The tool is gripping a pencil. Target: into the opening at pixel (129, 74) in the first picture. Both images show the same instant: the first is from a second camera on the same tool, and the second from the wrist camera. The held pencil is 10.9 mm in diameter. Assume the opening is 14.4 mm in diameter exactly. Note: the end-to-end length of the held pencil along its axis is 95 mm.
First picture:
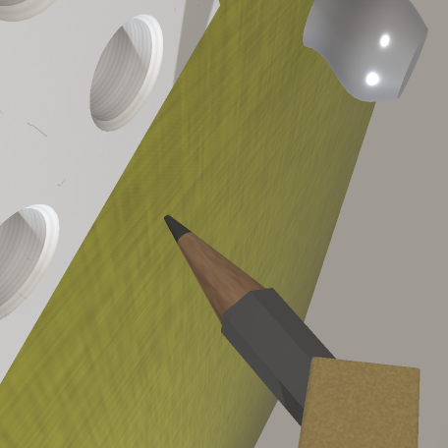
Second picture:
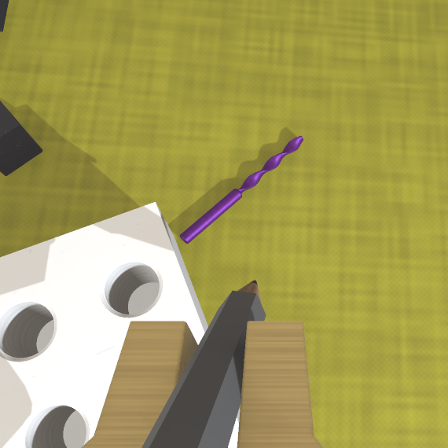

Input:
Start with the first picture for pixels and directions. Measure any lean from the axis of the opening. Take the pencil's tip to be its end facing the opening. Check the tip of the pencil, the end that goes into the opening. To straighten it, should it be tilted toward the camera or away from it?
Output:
Toward the camera

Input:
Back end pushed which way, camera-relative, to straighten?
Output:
Away from the camera.

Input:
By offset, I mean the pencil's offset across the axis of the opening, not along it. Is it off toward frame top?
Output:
No

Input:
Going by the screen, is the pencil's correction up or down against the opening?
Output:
The correction is up on the screen.

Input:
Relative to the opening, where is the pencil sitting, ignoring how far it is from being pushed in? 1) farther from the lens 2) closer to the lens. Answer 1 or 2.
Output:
1

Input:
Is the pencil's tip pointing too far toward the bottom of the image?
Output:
No
